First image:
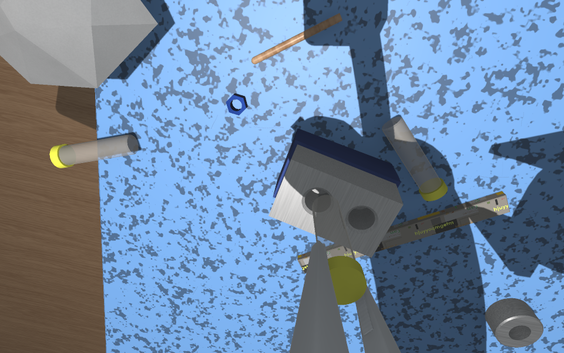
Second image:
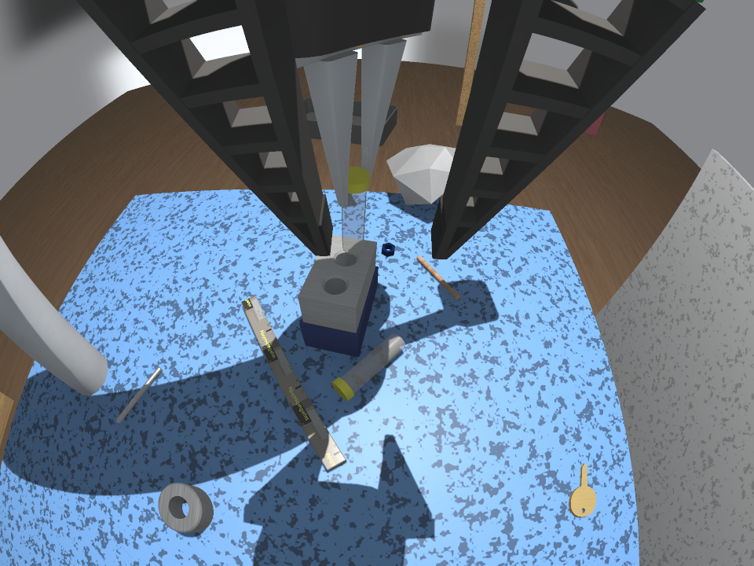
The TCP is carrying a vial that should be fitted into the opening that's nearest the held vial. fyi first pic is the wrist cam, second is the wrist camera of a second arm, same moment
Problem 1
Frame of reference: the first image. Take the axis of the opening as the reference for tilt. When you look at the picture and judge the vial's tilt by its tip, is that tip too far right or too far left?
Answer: The tip is too far left.

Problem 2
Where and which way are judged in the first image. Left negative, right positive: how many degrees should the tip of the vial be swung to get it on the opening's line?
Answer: 8°

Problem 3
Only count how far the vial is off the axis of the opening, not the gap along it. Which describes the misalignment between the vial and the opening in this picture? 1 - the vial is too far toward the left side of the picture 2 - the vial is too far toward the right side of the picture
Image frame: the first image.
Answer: 2

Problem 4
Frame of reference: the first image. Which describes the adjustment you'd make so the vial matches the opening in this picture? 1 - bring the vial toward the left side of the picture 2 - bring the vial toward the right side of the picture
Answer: 1

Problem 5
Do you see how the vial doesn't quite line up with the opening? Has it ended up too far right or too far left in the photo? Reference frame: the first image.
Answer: It's ended up too far right.

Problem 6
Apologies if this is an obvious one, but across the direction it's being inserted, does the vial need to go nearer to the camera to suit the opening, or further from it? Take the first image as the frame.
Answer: further

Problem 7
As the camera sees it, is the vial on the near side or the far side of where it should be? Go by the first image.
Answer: the near side
